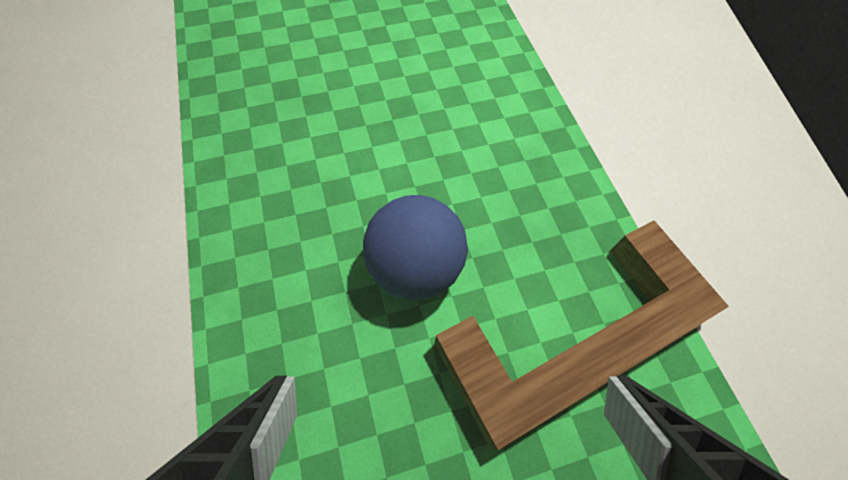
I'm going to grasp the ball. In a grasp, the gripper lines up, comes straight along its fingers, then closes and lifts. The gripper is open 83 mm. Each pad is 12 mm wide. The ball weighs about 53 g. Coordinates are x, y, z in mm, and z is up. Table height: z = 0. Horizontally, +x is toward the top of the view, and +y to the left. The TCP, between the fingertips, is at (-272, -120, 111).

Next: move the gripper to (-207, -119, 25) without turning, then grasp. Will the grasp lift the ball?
No

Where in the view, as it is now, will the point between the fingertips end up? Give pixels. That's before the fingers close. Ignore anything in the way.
(434, 279)

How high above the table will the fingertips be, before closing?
25 mm

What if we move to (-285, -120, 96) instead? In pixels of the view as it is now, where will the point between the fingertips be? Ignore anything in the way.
(449, 448)

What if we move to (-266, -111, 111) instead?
(418, 372)

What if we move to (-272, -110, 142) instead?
(418, 379)

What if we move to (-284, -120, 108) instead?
(452, 445)

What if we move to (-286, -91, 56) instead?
(364, 450)

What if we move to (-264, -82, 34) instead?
(351, 392)

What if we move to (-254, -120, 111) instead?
(450, 328)
